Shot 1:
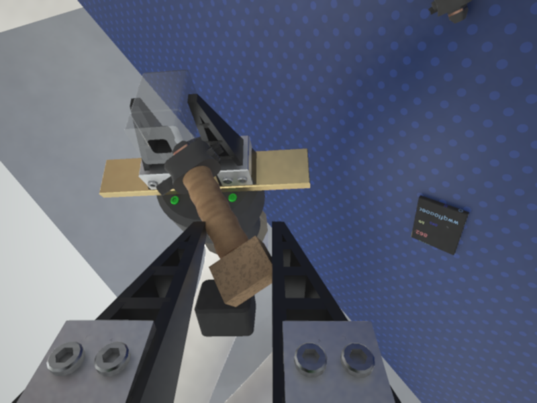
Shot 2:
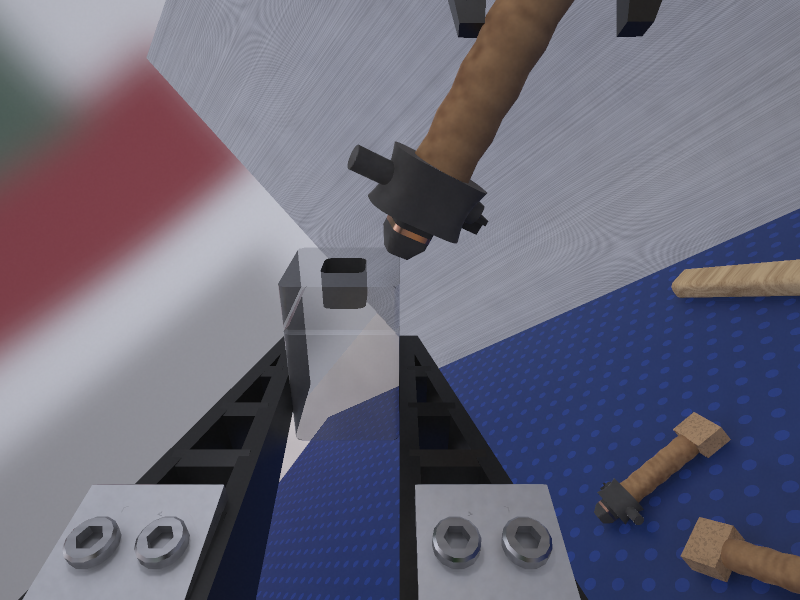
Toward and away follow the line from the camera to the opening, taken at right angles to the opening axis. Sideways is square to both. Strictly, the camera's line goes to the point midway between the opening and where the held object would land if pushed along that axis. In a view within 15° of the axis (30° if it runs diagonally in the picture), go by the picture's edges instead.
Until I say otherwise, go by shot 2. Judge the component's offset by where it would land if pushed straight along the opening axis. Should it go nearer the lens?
Yes
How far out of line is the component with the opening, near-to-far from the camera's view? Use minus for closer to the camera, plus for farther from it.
+1 mm
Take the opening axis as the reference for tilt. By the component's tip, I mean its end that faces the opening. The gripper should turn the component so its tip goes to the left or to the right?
So the tip goes to the right.
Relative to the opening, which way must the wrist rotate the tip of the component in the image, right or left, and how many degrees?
Right, 27.8 degrees
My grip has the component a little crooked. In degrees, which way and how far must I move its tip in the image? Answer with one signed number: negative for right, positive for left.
-27.8°
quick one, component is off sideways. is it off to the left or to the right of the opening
to the right
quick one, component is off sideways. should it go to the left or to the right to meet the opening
to the left
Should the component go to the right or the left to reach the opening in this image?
The left
